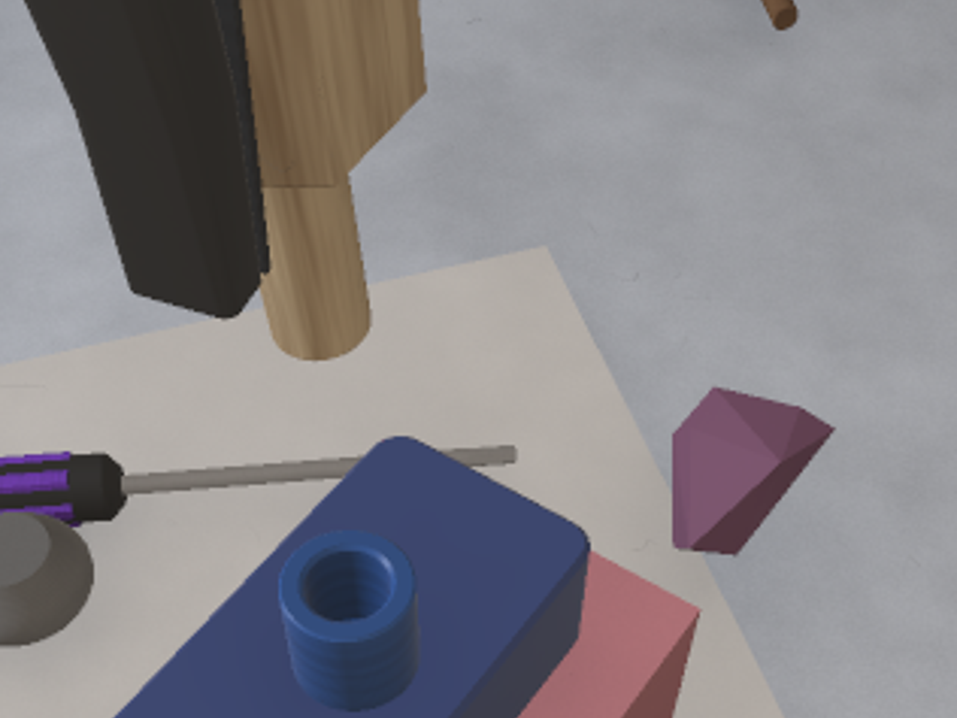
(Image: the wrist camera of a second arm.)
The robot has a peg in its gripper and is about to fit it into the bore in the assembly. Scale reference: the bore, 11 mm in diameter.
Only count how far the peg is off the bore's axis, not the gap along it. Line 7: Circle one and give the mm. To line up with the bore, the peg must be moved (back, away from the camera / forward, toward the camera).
Forward, toward the camera, 0.9 mm
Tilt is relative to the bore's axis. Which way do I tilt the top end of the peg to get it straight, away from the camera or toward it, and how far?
Away from the camera, 3 degrees
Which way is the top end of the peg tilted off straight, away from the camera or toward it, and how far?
Toward the camera, 3 degrees
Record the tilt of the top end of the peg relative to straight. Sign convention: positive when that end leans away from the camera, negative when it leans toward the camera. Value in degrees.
-3°
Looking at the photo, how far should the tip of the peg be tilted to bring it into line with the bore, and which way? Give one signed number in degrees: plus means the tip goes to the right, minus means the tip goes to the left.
-4°
